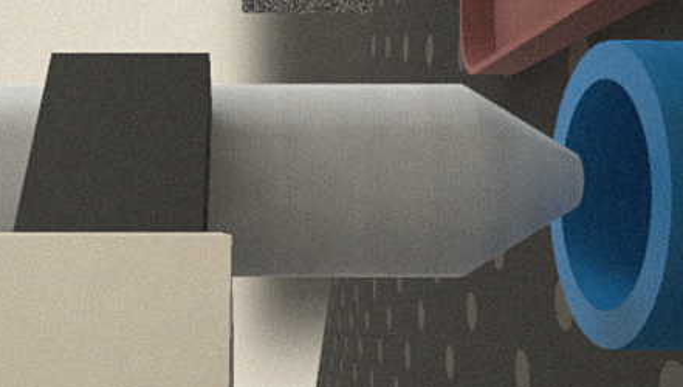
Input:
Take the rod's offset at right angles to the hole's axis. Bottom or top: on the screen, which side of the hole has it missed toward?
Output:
top

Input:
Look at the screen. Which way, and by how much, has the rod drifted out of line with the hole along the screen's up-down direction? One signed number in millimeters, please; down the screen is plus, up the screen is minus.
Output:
-1.9 mm

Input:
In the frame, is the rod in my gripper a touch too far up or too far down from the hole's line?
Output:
up

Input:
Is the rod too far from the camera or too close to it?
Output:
Too far from the camera, by 1.6 mm.

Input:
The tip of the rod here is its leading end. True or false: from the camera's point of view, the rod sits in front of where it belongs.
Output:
False
